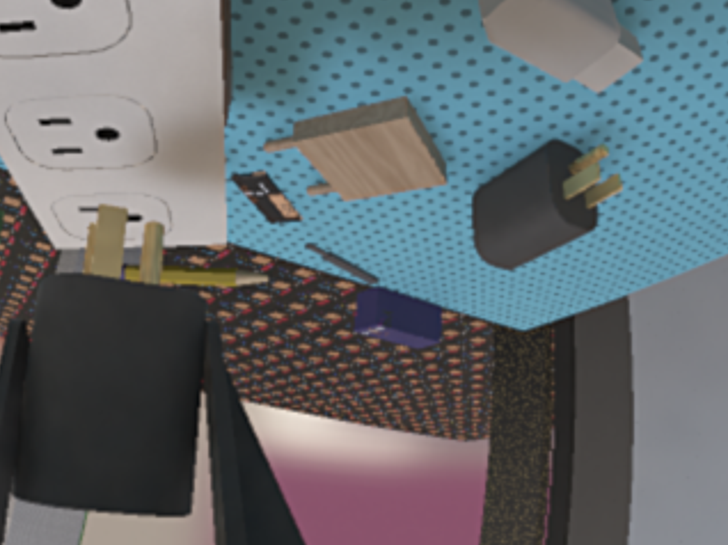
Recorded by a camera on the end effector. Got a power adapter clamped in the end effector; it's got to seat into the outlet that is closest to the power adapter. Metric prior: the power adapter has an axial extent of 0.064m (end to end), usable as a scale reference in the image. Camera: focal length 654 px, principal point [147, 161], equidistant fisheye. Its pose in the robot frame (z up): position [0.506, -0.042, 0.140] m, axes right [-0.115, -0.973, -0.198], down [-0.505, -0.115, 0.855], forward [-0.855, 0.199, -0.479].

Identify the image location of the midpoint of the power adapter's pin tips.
[129, 219]

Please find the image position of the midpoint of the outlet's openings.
[82, 135]

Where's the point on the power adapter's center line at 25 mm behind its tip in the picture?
[118, 327]

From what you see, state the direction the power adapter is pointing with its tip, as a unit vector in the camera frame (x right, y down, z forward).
[0.09, -0.89, 0.44]

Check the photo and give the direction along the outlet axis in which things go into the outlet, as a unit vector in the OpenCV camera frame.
[0.02, -0.86, 0.51]

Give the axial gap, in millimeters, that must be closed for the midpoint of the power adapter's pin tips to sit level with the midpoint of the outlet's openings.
18.0 mm

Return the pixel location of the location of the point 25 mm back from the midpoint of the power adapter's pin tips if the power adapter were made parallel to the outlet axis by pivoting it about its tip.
[126, 325]

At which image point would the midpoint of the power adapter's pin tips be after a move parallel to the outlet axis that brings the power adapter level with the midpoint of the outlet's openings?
[132, 152]

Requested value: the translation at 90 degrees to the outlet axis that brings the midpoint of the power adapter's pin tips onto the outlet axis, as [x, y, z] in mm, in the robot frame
[8.2, 10.4, 1.9]

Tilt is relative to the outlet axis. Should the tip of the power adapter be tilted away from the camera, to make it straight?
Yes

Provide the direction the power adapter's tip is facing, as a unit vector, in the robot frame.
[0.07, 0.10, -0.99]

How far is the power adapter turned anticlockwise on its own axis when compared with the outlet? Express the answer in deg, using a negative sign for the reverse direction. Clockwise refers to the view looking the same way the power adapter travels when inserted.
-21

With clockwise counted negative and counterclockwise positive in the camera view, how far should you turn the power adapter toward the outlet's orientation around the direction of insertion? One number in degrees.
+21°

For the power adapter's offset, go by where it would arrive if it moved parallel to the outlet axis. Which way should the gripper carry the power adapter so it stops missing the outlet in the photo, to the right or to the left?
It should carry it to the left.

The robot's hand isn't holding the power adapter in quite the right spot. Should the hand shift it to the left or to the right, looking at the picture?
It should shift it to the left.

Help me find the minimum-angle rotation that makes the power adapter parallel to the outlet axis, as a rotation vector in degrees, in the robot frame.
[5, 4, 1]

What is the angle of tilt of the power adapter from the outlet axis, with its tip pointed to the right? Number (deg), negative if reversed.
4

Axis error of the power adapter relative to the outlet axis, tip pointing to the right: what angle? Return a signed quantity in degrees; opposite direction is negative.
4

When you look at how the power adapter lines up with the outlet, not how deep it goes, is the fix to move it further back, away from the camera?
No

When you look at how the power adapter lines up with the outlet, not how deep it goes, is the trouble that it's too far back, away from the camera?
Yes
